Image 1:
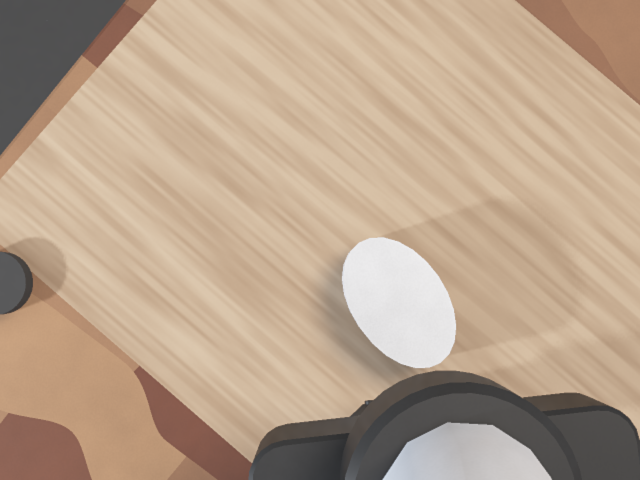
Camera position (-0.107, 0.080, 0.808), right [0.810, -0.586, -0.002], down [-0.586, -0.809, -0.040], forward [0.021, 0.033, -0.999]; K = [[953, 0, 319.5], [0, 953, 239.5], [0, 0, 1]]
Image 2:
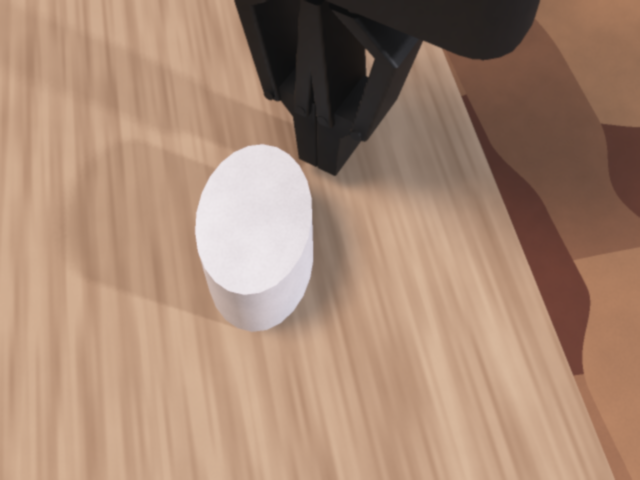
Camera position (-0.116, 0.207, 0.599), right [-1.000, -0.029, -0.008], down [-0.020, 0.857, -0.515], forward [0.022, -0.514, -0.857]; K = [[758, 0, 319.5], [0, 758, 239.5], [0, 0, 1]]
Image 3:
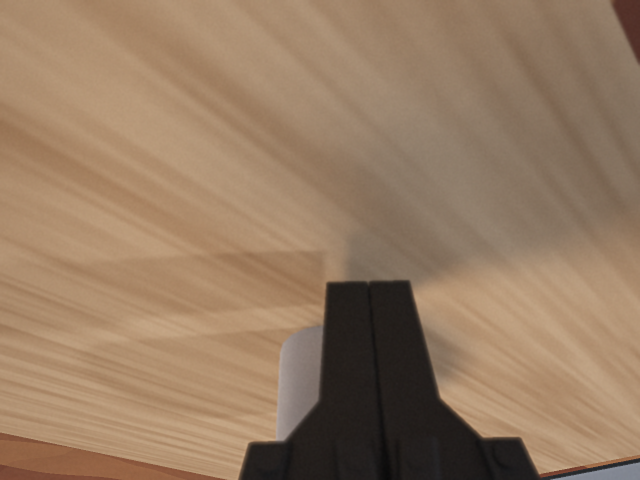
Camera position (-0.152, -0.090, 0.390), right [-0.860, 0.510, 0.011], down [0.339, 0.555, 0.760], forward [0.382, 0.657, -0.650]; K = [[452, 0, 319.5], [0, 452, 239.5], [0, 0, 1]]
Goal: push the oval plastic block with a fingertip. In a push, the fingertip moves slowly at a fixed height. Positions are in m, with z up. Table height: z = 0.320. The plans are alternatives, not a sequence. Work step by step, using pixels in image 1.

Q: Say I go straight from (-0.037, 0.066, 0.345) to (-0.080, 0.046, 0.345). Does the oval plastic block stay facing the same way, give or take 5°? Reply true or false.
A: Center of mass: (396, 301)
Path: (455, 216) to (410, 301)
Looking along the push, its line passes 0.005 m left of the center of mass.
Pushing on the left turns it clockwise.
Answer: false

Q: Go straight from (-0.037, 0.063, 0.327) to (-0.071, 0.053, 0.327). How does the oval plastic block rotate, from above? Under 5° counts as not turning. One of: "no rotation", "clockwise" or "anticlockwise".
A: Center of mass: (396, 301)
Path: (454, 223) to (411, 279)
The line of the push goes through the center of mass.
That leaves almost no lever to turn it.
Answer: no rotation
